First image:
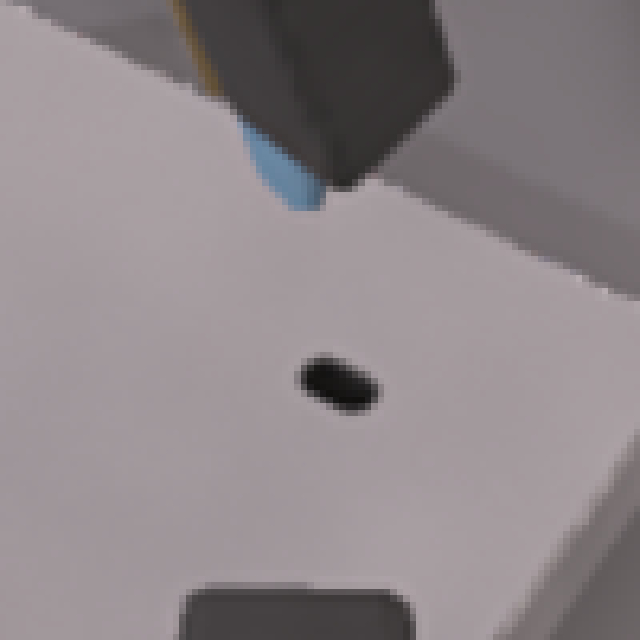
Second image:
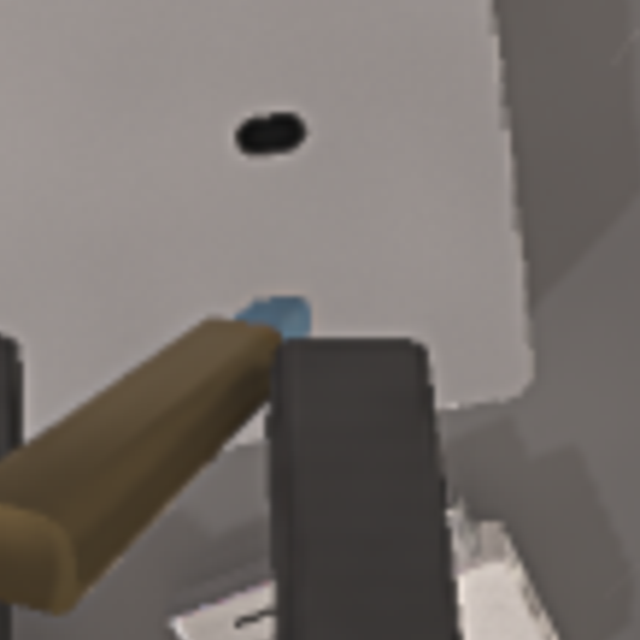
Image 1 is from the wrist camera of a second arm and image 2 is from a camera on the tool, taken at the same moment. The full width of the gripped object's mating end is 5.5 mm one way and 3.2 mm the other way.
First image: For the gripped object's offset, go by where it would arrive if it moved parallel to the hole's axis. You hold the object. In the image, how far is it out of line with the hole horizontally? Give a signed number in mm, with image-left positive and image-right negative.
+1.7 mm
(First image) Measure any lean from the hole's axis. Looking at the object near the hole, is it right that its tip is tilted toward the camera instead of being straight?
Yes
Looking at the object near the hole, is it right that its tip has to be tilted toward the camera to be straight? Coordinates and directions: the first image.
No
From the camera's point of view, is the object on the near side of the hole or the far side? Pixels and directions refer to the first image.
The near side.
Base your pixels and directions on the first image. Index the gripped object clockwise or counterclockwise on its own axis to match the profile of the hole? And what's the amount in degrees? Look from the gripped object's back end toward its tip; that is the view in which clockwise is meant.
Counterclockwise, 4 degrees
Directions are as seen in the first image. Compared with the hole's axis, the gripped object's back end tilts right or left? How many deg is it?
Unclear from this view: somewhere between 34 degrees left and 1 degree left. I'd look again from closer, or from another side.
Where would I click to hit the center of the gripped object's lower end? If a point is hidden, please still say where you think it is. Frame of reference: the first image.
(307, 206)
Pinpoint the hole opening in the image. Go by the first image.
(338, 384)
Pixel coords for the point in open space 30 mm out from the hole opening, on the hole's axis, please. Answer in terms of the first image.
(330, 97)
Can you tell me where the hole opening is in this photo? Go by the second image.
(271, 135)
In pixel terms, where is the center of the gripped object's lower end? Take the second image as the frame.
(296, 305)
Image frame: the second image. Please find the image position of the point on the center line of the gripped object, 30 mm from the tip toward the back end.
(87, 486)
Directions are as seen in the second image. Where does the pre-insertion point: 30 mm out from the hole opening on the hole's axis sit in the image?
(296, 326)
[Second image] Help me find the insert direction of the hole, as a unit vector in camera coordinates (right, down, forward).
[0.06, -0.53, 0.85]
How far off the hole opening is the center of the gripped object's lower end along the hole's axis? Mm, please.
22.6 mm
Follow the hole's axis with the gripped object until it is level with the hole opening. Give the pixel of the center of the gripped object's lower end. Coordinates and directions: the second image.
(277, 165)
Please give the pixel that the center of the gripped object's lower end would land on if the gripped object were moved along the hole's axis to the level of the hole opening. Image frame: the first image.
(316, 413)
